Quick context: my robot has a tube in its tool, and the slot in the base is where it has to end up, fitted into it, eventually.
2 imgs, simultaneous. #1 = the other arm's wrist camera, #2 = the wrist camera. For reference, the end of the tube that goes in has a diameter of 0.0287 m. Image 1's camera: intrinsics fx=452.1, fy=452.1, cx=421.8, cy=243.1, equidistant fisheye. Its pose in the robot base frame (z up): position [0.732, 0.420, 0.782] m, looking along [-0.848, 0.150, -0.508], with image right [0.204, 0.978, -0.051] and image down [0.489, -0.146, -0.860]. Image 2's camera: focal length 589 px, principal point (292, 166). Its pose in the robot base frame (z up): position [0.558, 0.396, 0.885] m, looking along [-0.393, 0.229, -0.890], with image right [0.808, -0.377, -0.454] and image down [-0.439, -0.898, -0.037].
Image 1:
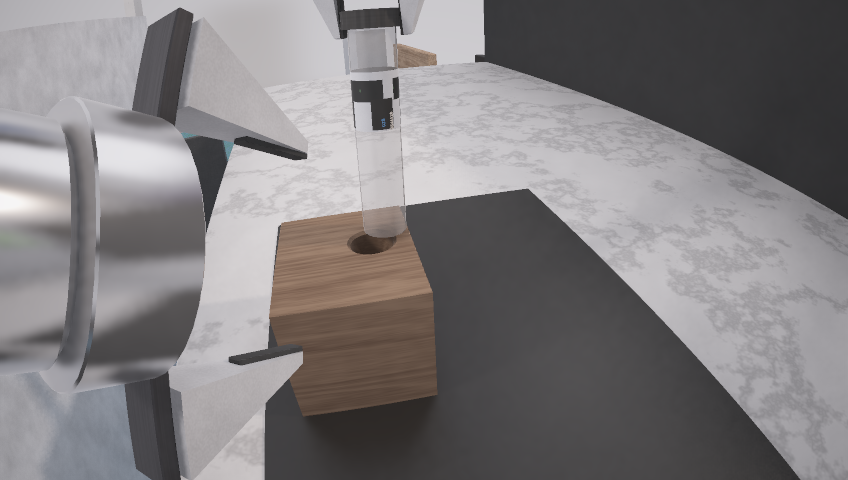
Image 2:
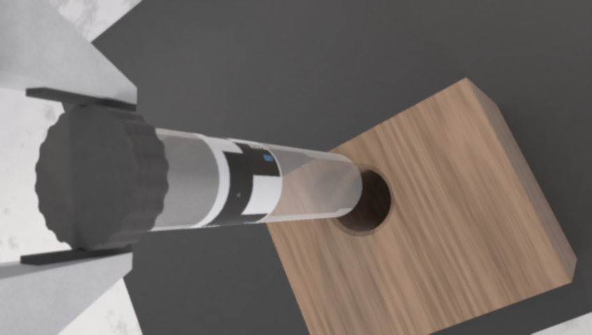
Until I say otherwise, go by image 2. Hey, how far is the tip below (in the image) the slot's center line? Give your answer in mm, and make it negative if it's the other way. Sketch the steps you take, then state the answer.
Tip at (333, 185), slot at (358, 199)
Gap along the axis ≈ 3.9 mm
Pushed straight in, it lands at (336, 185)
Its miss has a component of 14.6 px toward the top of the picture
Scale that way ≈ 2.2 px/mm
Offset = 14.6 / 2.2 = 6.6 mm
Answer: -6.6
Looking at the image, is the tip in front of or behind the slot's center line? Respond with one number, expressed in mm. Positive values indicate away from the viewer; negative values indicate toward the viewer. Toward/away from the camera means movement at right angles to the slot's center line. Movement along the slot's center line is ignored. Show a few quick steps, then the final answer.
Image 2: tip at (333, 185), slot at (358, 199)
Image 1: tip at (385, 229), slot at (371, 241)
Let g be the gap along the axis, d the offset away from image 2's camera, and s the offset downward in image 2
s ≈ -6.6 mm
In image 2 it looks 11.0 mm out along the axis: 0.35 g + 0.94 d + 0.03 s = 11.0
In image 1 it looks 7.0 mm out along the axis: 0.87 g + 0.46 d + 0.18 s = 7.0
Solving: g = 3.9 mm, d = 10.5 mm
Answer: 10.5
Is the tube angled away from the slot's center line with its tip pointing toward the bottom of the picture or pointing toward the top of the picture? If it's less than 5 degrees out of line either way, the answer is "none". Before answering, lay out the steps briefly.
Tip at (333, 185)
50 mm back along its center line: (277, 183)
If it were straight, that would be at (281, 184)
The difference has a component of 0.9 px toward the top of the picture
At about 2.63 px/mm, that's 0.9 / 2.63 = 0.3 mm
Its rear end leans asin(0.3 / 50) = 0° that way
Answer: none
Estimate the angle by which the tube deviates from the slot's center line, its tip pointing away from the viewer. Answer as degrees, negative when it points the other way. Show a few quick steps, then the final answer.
If it were straight, the tube would be seen about 23° from end-on
It's seen about 25° from end-on
Its rear end leans 25 - 23 = 2° away from the viewer, so its tip points toward the viewer
Answer: -2
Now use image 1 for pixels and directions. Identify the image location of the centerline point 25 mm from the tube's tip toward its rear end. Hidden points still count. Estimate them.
(382, 194)
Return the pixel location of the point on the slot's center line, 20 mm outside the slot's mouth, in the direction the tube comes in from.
(368, 214)
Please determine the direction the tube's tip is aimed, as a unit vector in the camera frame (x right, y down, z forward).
[0.04, 0.88, 0.48]
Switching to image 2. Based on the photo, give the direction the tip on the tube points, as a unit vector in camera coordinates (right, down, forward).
[0.49, 0.04, 0.87]
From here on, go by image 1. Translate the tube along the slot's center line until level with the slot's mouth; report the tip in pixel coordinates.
(385, 234)
